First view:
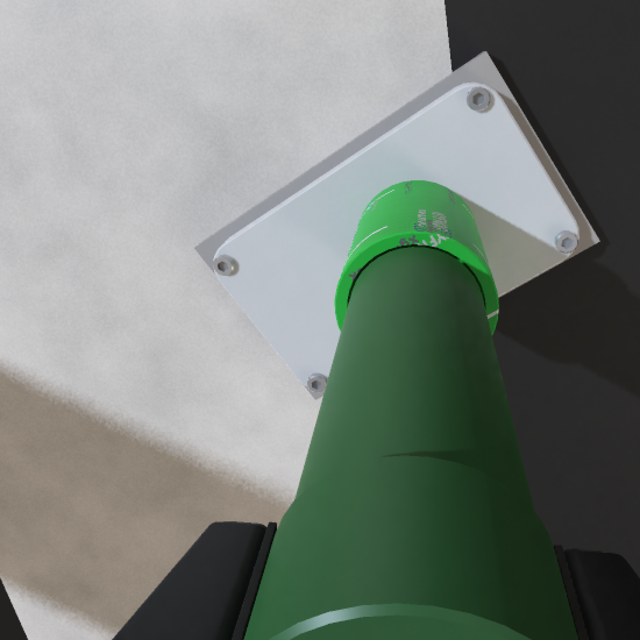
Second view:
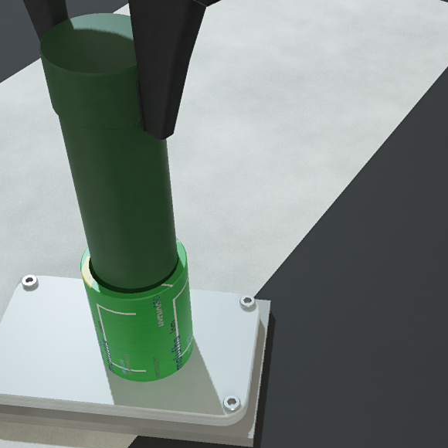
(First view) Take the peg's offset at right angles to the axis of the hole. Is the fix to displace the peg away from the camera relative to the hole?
Yes
